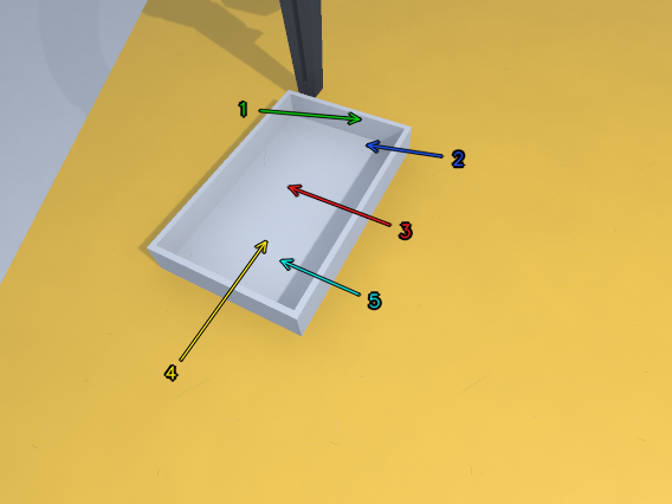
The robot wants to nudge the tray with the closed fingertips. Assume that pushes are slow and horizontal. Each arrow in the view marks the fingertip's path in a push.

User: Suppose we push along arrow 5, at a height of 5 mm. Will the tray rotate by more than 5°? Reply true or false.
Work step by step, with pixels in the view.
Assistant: The push goes from [358, 294] to [281, 260].
In the view, it goes mostly left.
The center of mass is at [295, 197].
The push's line passes below the center of mass.
Pushing left, below the center of mass, turns it clockwise.
Answer: true
